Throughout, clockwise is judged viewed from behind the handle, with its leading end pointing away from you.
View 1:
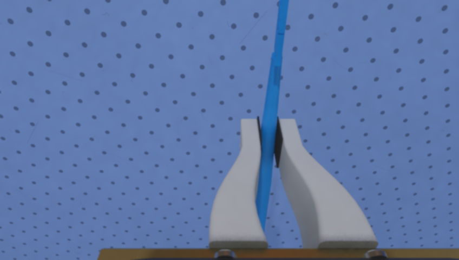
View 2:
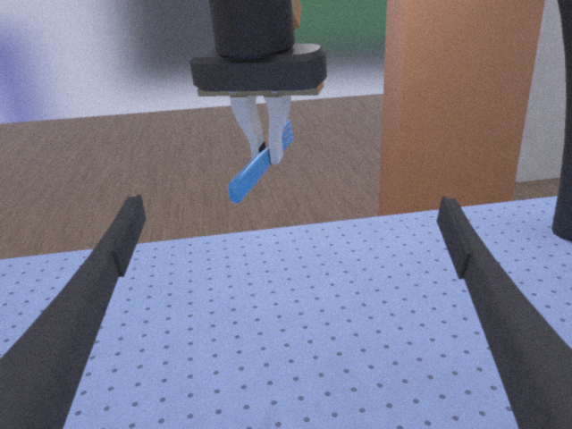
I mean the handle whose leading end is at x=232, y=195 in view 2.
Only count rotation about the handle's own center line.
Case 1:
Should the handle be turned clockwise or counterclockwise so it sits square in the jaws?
counterclockwise
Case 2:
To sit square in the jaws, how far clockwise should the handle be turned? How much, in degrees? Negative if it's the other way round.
-7
